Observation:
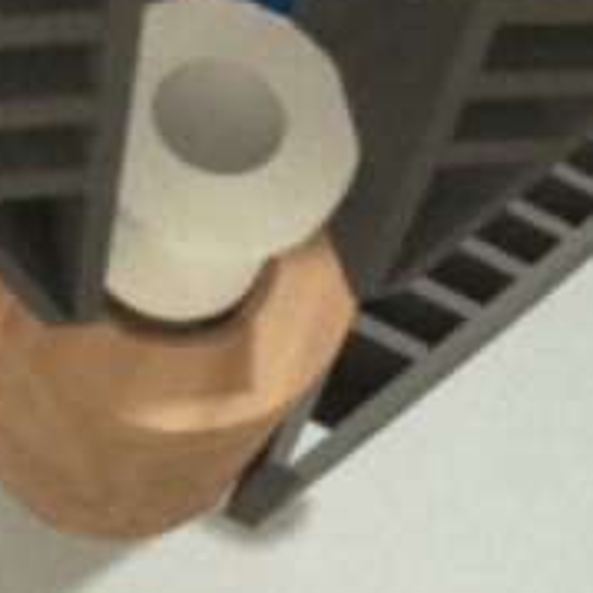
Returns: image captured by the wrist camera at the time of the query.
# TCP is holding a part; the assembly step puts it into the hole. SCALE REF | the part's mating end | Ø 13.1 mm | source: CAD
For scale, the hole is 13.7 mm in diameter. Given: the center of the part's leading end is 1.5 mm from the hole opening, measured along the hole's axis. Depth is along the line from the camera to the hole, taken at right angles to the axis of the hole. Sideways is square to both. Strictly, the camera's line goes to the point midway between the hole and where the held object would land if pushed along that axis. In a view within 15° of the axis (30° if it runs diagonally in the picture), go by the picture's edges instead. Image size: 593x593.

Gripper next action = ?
It's lined up and straight, so push it straight in.
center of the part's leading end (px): (174, 235)
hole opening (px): (172, 244)
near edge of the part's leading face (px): (145, 312)
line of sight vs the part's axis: 27°
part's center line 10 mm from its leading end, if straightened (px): (199, 168)
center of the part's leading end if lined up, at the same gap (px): (175, 235)
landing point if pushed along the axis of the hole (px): (171, 244)
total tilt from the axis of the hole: 0°
